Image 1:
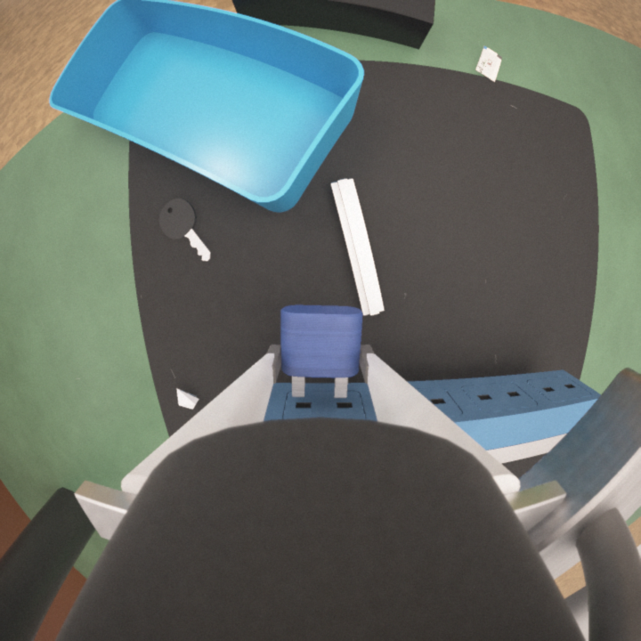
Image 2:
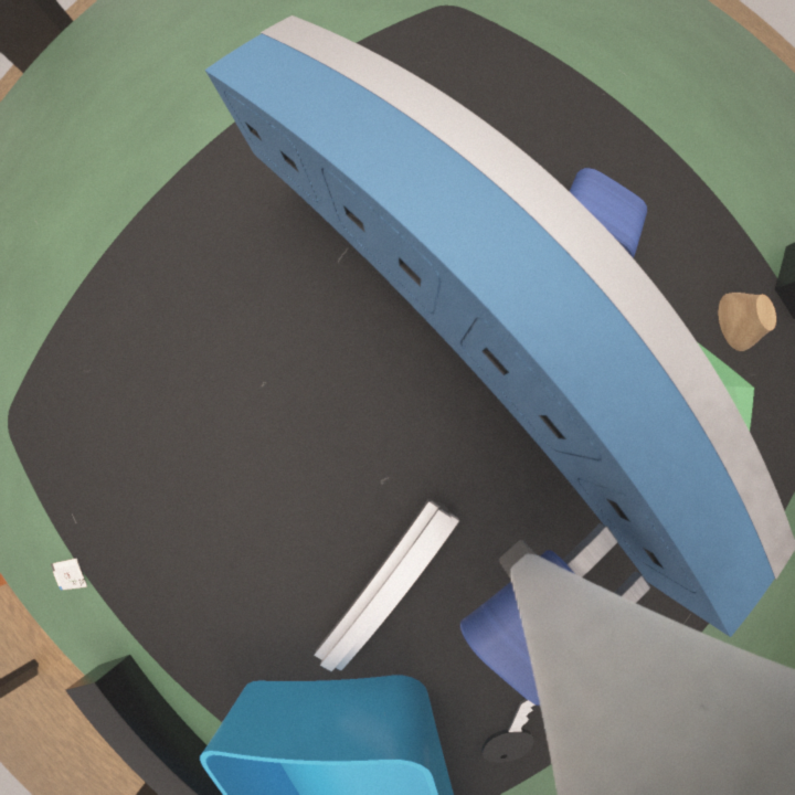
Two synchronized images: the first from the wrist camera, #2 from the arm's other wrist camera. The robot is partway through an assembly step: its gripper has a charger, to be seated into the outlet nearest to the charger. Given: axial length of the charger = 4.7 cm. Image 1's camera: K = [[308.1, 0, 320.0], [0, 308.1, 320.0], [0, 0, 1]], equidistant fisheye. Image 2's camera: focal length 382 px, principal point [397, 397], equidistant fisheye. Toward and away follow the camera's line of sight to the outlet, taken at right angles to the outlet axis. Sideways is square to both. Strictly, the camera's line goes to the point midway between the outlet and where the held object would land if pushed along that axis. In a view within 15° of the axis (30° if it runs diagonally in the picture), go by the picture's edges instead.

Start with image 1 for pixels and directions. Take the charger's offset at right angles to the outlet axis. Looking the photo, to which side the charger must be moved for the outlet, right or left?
Right

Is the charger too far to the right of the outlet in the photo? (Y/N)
N

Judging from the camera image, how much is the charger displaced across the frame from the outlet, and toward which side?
2.5 mm toward the left
